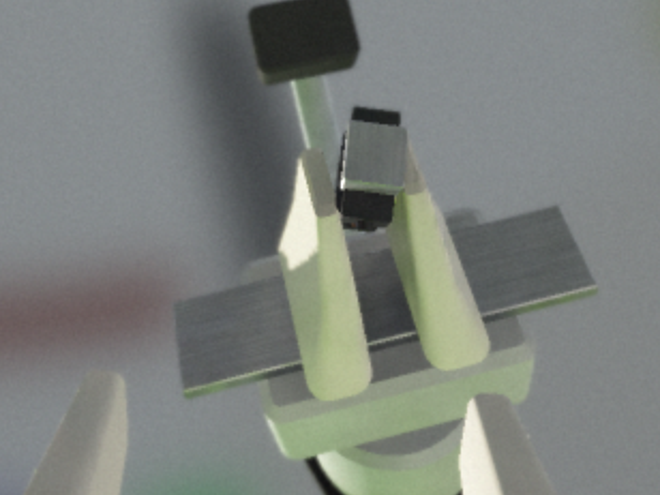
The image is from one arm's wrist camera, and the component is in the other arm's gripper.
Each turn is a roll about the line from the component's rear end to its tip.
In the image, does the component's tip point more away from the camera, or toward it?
toward
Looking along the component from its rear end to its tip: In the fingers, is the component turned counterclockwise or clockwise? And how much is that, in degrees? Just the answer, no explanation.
21° counterclockwise
